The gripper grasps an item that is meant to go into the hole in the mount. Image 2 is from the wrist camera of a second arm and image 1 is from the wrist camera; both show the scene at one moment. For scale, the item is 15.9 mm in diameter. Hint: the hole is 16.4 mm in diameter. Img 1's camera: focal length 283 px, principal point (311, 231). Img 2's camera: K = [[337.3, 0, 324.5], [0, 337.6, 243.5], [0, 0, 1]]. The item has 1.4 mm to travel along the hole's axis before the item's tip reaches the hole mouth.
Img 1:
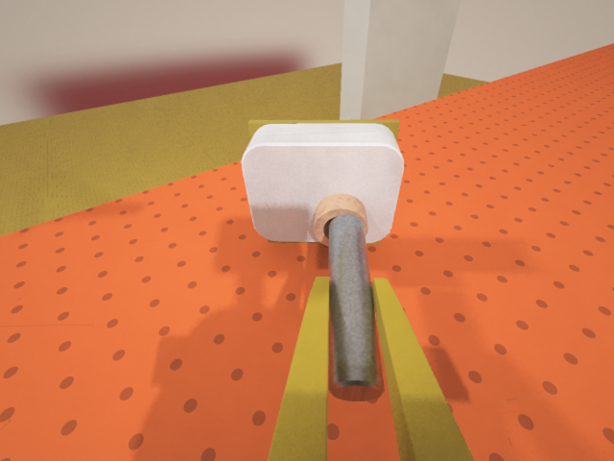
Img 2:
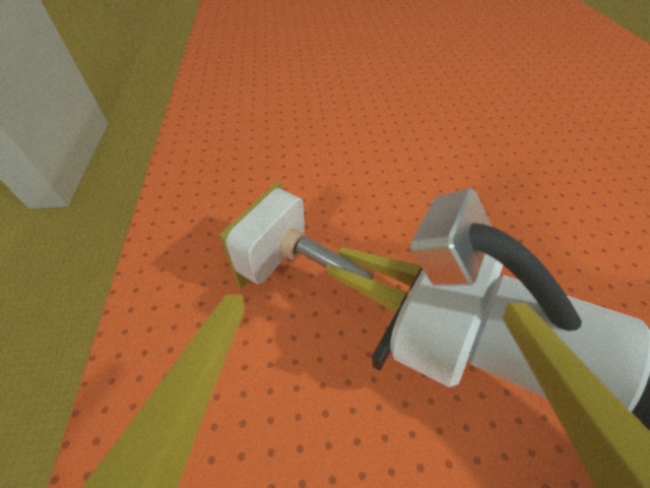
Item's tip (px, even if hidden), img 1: (346, 226)
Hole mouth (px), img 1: (340, 230)
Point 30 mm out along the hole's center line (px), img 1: (342, 280)
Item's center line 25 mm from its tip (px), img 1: (348, 269)
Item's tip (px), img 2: (300, 243)
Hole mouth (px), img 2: (298, 246)
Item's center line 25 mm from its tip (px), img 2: (324, 256)
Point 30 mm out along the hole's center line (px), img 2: (326, 262)
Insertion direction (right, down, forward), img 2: [-0.84, -0.44, 0.32]
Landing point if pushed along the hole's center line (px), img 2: (299, 242)
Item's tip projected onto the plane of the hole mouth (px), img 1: (346, 224)
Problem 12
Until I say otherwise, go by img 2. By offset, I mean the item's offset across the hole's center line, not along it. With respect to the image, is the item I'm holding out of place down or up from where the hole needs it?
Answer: up
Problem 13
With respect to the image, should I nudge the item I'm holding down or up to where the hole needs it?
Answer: down
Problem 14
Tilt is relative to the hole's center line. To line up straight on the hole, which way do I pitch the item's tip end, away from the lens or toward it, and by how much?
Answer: Away from the lens, 3°
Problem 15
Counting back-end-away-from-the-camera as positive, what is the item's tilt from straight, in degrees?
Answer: 3 degrees
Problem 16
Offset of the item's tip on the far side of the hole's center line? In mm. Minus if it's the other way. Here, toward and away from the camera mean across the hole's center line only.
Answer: -1.8
